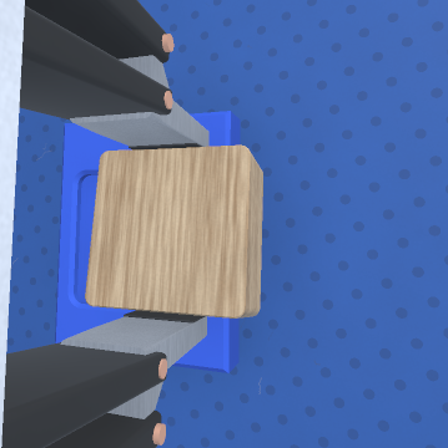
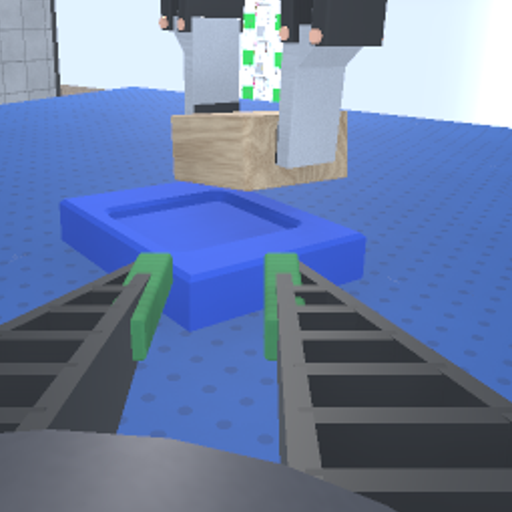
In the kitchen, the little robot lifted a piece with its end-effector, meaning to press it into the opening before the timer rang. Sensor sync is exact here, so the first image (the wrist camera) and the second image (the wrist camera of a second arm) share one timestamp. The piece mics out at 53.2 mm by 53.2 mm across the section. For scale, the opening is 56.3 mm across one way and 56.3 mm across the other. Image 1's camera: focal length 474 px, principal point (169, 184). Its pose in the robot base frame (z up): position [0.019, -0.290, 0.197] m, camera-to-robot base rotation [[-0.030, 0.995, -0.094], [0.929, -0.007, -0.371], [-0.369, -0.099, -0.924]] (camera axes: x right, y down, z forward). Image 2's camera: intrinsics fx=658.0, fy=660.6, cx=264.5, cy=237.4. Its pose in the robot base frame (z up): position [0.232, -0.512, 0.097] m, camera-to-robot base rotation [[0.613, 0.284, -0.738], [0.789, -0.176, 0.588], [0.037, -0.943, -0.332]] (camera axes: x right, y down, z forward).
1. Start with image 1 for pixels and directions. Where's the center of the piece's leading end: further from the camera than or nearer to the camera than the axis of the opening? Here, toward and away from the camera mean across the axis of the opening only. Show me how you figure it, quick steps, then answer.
Image 1: leading end at (190, 237), opening at (131, 239)
Image 2: leading end at (259, 178), opening at (201, 216)
Let g be the gap along the axis, d the offset away from image 1's camera, and s the offset downward in image 1
s ≈ -0.3 mm
In image 1 it looks -21.7 mm out along the axis: 0.44 g + 0.9 d = -21.7
In image 2 it looks 16.0 mm out along the axis: 0.95 g - 0.18 d - 0.25 s = 16.0
Solving: g = 11.2 mm, d = -29.6 mm
=> nearer
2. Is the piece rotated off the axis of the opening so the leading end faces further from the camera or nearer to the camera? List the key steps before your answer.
Leading end at (190, 237)
20 mm back along its center line: (171, 229)
If it were straight, that would be at (170, 238)
The difference has a component of 1.8 px nearer to the camera
At about 2.8 px/mm, that's 1.8 / 2.8 = 0.6 mm
Its tail end leans asin(0.6 / 20) = 2° that way, so its leading end points further from the camera
=> further
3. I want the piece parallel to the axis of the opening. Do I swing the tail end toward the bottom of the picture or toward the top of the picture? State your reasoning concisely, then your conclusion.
Leading end at (190, 237)
20 mm back along its center line: (171, 229)
If it were straight, that would be at (170, 238)
The difference has a component of 8.3 px toward the top of the picture
At about 3.02 px/mm, that's 8.3 / 3.02 = 2.7 mm
Its tail end leans asin(2.7 / 20) = 8° that way, so its leading end points toward the bottom of the picture
=> down
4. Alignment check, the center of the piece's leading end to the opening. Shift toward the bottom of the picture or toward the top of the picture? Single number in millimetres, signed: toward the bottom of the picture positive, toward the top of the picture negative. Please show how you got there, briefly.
Leading end at (190, 237), opening at (131, 239)
Gap along the axis ≈ 11.2 mm
Pushed straight in, it lands at (199, 237)
Its miss has a component of 0.7 px toward the top of the picture
Scale that way ≈ 2.48 px/mm
Offset = 0.7 / 2.48 = 0.3 mm
=> 0.3
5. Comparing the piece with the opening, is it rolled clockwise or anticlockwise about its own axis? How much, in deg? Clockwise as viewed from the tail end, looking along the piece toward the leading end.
0 deg
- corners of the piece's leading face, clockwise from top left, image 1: (131, 170), (263, 166), (260, 317), (118, 305)
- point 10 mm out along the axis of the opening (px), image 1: (120, 239)
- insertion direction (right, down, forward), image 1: [0.37, 0.10, 0.92]
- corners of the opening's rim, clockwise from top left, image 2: (103, 209), (220, 190), (303, 224), (177, 252)
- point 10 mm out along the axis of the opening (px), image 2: (202, 192)
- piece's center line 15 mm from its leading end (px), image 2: (258, 141)
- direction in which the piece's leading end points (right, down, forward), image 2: [0.03, 0.98, 0.21]
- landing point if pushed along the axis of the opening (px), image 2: (259, 204)
